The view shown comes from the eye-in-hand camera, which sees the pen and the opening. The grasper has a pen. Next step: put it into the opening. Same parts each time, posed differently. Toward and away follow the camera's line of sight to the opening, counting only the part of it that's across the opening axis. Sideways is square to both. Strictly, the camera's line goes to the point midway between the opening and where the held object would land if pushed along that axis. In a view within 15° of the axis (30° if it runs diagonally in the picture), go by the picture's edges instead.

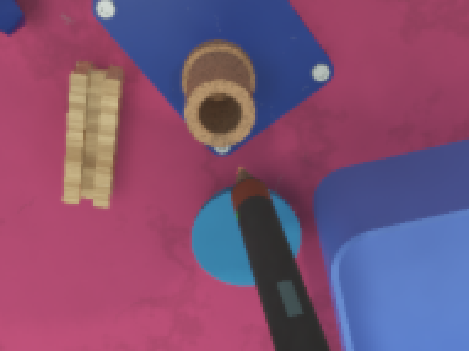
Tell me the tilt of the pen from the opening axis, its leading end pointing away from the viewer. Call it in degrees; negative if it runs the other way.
-3
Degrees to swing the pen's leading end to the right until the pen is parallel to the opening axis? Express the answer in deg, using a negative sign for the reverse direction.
+6
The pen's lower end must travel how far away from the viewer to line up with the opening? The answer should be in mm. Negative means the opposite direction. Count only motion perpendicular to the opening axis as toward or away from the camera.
-6.5
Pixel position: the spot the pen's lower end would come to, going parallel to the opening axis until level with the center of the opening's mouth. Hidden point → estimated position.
(237, 132)

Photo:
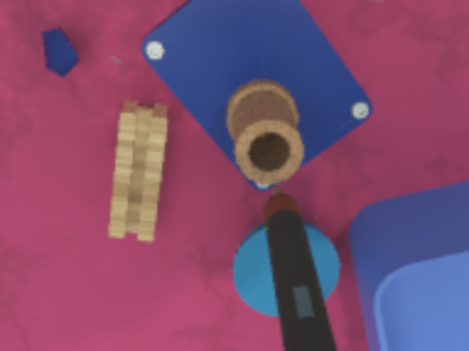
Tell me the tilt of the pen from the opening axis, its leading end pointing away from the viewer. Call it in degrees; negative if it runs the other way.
0
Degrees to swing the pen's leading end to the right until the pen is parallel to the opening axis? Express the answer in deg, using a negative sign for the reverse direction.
0
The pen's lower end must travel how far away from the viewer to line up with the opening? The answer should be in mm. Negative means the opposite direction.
0.0
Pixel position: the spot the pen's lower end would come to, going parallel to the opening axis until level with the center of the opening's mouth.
(269, 153)

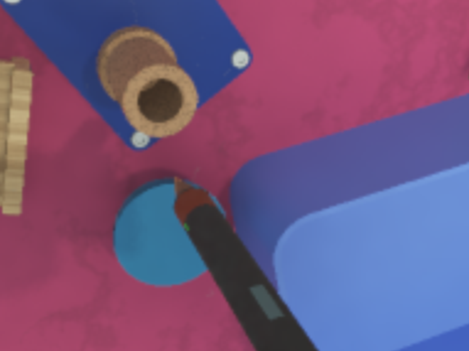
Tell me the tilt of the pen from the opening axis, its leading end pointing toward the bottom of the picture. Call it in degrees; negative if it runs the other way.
-2
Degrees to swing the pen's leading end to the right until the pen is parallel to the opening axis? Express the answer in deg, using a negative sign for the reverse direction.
+2
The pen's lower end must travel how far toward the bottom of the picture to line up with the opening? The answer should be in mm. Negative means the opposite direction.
-15.7
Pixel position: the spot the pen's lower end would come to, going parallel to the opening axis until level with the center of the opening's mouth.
(159, 150)

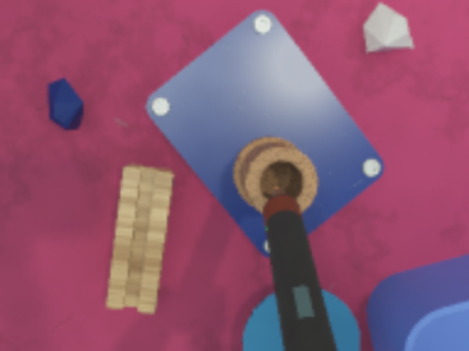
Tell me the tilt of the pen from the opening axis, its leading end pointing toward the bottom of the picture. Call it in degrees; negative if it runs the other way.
-18
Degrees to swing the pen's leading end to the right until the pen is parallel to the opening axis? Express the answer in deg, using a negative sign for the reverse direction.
-1
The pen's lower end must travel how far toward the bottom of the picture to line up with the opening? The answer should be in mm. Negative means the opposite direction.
-0.1
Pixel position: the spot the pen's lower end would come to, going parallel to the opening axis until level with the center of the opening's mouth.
(272, 183)

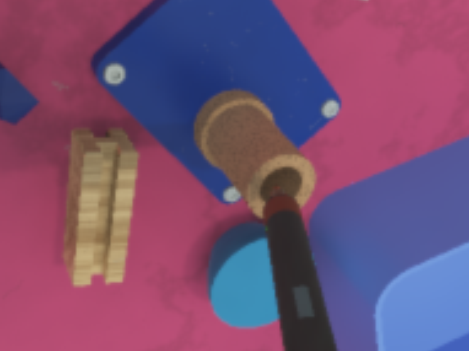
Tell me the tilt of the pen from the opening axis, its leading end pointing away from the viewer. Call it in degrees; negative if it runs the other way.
+19
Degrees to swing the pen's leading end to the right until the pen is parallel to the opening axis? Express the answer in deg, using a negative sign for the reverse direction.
-11
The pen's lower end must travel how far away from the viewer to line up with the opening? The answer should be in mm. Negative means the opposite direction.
+2.7
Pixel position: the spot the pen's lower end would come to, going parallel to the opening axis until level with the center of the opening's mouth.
(275, 185)

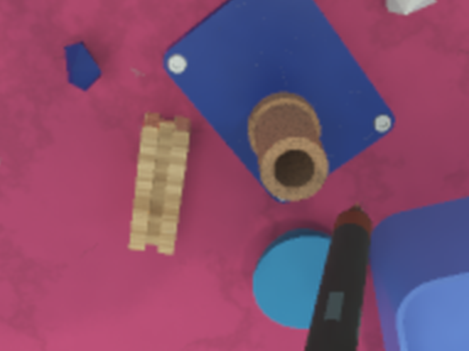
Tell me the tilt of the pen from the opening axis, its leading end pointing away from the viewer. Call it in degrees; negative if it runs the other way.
+9
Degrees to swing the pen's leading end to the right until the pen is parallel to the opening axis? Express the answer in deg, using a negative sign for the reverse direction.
-12
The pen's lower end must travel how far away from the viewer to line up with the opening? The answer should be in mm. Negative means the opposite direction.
-5.5
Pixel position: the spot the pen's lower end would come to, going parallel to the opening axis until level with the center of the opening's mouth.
(342, 169)

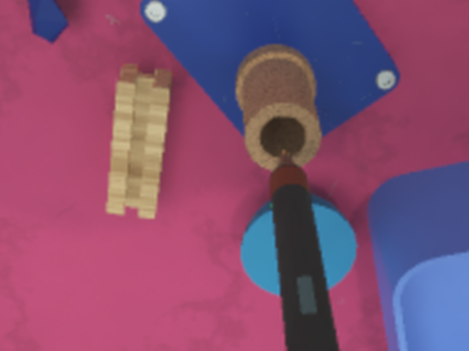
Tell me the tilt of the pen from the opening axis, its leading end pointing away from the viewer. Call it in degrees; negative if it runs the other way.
0
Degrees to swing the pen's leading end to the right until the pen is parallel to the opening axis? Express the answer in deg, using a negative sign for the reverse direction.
0
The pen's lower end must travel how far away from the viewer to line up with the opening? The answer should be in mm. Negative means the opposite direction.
-1.1
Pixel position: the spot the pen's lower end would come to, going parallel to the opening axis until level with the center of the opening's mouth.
(282, 142)

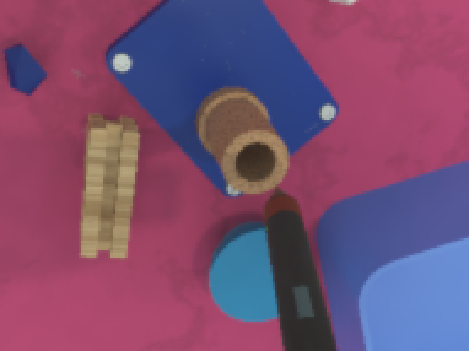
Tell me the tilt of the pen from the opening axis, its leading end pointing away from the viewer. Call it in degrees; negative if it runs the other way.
+6
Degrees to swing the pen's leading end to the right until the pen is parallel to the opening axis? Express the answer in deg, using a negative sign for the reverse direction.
-8
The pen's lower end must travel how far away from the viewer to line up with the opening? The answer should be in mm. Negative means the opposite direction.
+2.7
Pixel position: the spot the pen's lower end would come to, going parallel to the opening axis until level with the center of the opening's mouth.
(256, 154)
